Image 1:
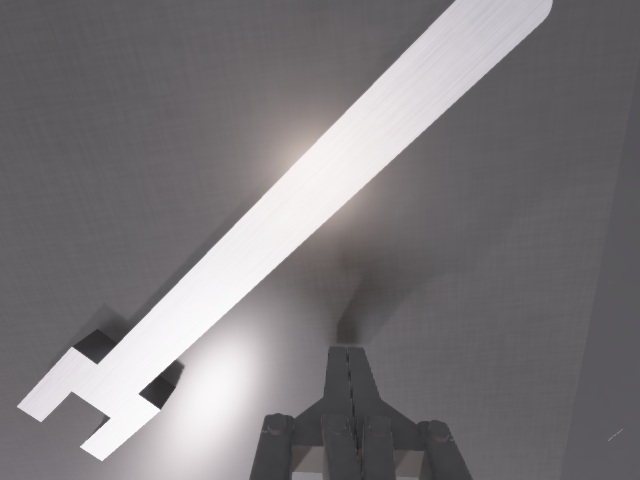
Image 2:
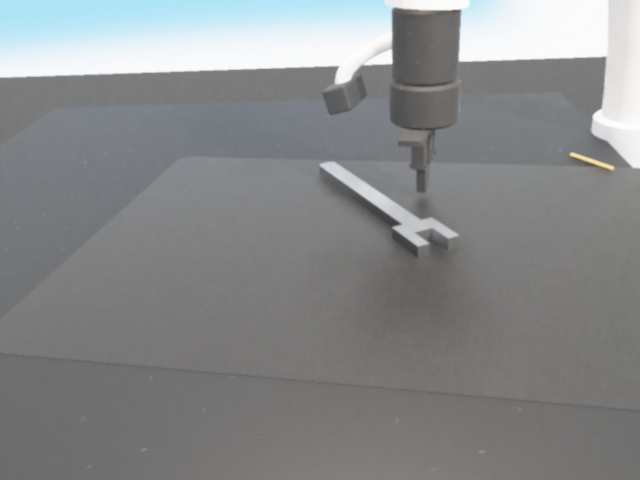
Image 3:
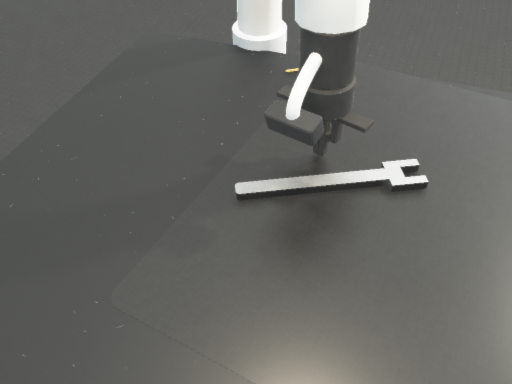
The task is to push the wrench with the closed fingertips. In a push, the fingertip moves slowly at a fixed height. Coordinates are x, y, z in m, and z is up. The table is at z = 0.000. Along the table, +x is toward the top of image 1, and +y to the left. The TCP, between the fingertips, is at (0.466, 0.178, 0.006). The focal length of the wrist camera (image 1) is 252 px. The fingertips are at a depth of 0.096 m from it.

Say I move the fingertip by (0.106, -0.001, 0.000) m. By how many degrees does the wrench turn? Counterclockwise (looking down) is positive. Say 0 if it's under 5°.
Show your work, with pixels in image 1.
The push goes from (345, 356) to (360, 24).
In image 1, it goes mostly up.
The center of mass is at (221, 279).
The push's line passes right of the center of mass.
Pushing up, right of the center of mass, turns it counterclockwise.
Answer: 16
